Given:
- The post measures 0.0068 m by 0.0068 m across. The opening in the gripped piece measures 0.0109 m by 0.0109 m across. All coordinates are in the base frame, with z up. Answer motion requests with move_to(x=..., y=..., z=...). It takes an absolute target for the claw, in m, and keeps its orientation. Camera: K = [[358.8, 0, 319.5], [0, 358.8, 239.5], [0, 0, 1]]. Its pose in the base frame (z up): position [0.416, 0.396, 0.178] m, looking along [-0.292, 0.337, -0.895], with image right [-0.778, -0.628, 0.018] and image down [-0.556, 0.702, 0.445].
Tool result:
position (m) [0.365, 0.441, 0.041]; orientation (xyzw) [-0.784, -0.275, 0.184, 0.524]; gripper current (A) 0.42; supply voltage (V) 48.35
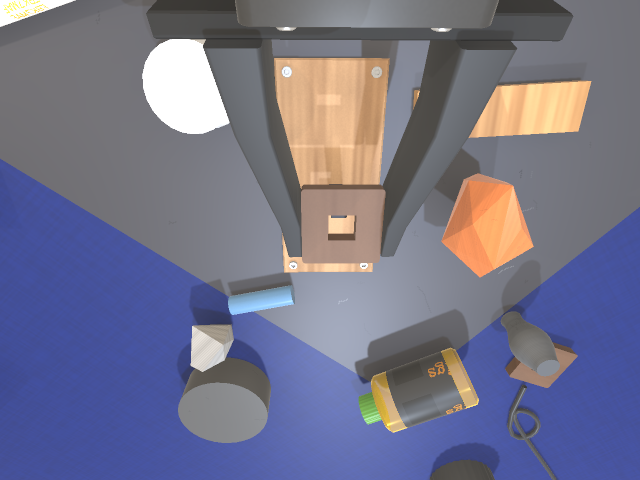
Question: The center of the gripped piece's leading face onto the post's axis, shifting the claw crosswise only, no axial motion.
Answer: move_to(x=0.365, y=0.441, z=0.041)

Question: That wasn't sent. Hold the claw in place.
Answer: move_to(x=0.365, y=0.441, z=0.041)
